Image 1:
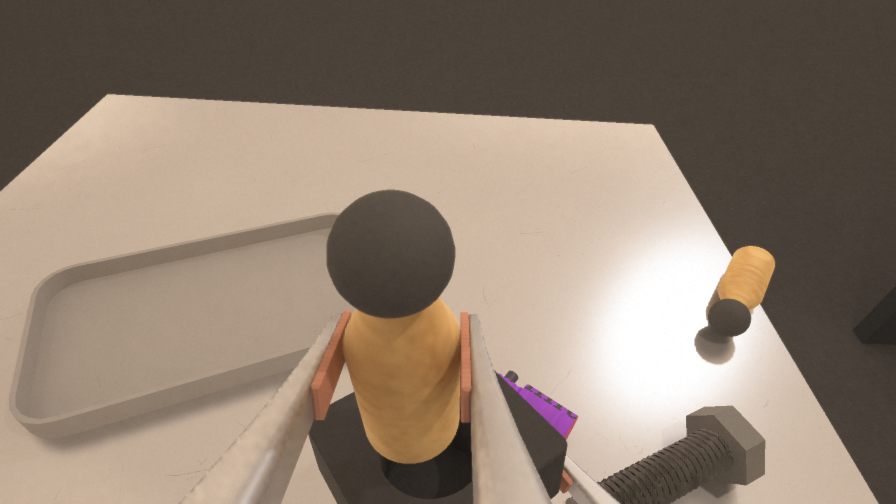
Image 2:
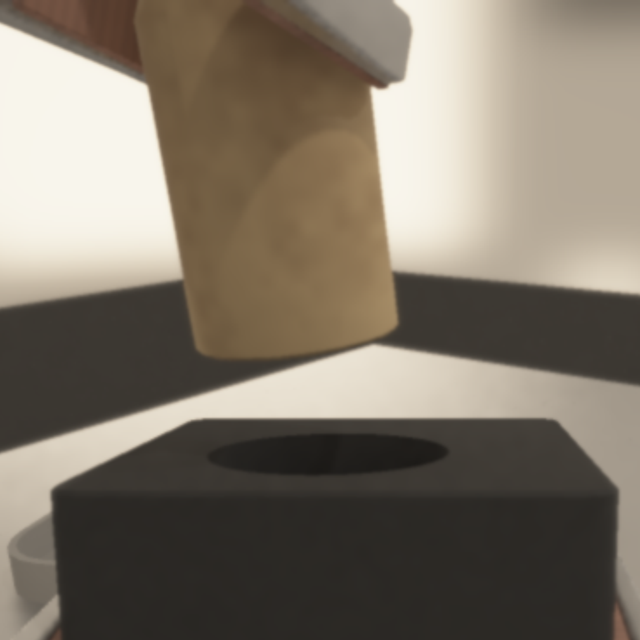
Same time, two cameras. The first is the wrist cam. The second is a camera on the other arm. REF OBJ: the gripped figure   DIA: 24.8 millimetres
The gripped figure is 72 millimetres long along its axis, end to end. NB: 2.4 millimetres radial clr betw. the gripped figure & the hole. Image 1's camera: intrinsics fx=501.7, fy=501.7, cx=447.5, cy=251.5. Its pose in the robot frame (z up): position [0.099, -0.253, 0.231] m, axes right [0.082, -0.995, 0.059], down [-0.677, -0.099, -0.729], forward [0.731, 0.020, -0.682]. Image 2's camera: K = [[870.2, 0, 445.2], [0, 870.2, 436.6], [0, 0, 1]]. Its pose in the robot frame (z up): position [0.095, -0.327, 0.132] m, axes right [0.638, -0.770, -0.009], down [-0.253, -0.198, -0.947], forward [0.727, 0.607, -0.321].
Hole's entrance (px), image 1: (431, 447)
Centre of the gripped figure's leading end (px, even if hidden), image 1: (411, 416)
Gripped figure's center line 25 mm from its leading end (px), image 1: (405, 365)
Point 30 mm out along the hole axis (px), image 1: (425, 373)
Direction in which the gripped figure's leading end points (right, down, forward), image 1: [0.01, 0.70, 0.72]
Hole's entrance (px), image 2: (330, 451)
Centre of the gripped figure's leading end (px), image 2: (298, 336)
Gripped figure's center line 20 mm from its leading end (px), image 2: (273, 168)
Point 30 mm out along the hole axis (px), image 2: (324, 202)
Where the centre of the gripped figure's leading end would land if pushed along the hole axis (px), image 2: (301, 448)
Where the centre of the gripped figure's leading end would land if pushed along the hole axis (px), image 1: (415, 448)
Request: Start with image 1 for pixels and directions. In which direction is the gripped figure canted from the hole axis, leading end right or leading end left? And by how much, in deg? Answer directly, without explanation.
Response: 0.0°
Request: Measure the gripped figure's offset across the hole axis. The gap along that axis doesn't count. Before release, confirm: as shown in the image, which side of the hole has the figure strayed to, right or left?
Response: Left
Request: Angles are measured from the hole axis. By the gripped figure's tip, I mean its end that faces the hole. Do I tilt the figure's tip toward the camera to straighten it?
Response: Yes.
